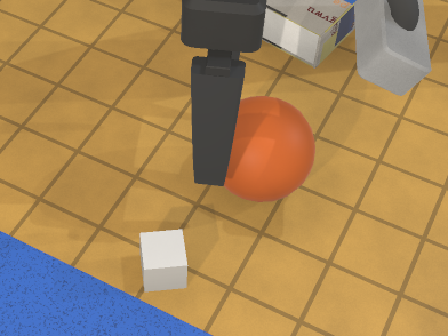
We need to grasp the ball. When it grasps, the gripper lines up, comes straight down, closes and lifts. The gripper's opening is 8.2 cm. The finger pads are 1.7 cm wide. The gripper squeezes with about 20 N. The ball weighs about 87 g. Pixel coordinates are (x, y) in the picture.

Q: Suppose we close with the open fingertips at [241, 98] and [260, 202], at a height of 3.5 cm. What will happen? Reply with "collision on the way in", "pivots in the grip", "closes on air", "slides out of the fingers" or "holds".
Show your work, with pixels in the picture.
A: Way in: clear.
The fingers overlap it by 3.0 cm from their tips.
Width at the pads: 6.4 cm
Once gripped, the pads press on it about 10° from head-on.
Weight: about 87 g
Center of mass: [261, 148], 0.7 cm horizontally from the middle of where it's gripped
The pads can hold that.
Answer: holds
